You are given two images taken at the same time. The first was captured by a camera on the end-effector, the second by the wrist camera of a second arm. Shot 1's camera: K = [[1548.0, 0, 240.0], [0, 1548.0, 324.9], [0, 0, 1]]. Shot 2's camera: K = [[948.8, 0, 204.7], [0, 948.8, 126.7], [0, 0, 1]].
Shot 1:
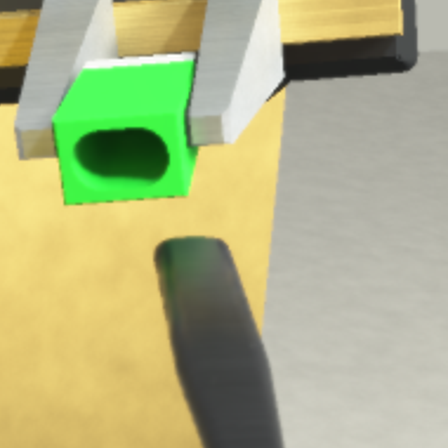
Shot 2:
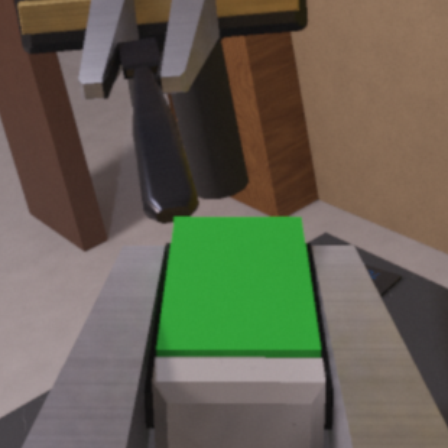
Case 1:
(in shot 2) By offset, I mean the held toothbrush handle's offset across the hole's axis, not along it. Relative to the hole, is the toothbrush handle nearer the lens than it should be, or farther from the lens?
Farther
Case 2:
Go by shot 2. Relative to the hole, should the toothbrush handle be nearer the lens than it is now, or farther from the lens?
Nearer
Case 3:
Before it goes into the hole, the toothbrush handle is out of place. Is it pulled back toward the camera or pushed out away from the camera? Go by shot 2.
Pushed out
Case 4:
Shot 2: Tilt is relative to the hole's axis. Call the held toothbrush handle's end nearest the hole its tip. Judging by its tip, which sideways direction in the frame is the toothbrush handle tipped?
Right
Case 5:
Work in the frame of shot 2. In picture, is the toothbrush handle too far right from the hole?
No
